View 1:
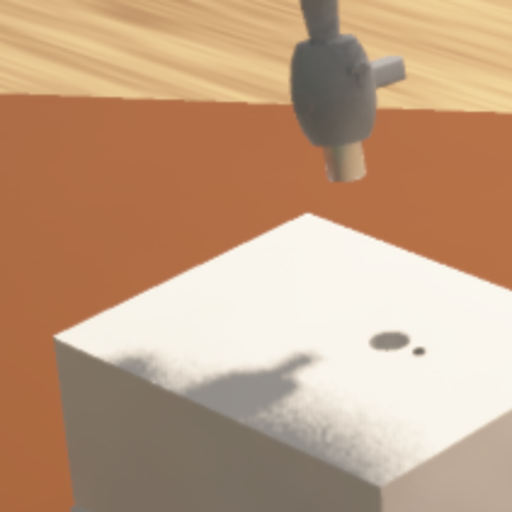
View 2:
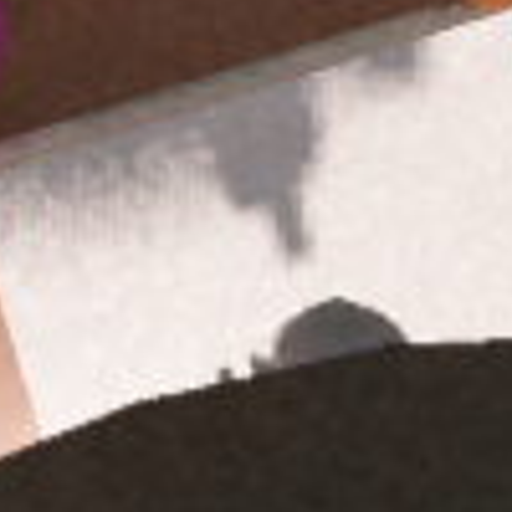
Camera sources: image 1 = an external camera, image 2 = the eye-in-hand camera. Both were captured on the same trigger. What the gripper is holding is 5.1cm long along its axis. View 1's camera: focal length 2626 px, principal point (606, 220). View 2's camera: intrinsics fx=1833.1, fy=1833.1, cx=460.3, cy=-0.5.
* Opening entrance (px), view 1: (389, 340)
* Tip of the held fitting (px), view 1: (346, 177)
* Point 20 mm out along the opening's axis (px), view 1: (381, 219)
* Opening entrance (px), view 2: (276, 357)
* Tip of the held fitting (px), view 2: (294, 344)
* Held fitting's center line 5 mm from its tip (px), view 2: (313, 352)
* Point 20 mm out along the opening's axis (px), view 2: (303, 389)
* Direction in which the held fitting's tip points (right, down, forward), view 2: [-0.45, 0.00, 0.89]
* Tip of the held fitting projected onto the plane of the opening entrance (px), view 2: (255, 302)
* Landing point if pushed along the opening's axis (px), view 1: (358, 358)
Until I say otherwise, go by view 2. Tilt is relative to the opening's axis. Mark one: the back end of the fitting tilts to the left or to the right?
right
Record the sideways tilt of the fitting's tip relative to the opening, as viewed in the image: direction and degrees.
Left, 13°
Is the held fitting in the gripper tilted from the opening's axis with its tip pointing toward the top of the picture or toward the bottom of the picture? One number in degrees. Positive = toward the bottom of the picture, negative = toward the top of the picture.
-1
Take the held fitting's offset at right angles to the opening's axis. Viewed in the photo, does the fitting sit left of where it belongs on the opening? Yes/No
Yes
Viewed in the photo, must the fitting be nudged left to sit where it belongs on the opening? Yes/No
No
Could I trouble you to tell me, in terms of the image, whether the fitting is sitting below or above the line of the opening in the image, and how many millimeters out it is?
Above, 6.4 mm
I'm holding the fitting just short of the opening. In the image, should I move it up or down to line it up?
down
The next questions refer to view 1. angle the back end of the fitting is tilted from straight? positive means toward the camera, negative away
-12°
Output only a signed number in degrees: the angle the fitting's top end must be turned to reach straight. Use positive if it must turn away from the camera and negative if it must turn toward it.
-12
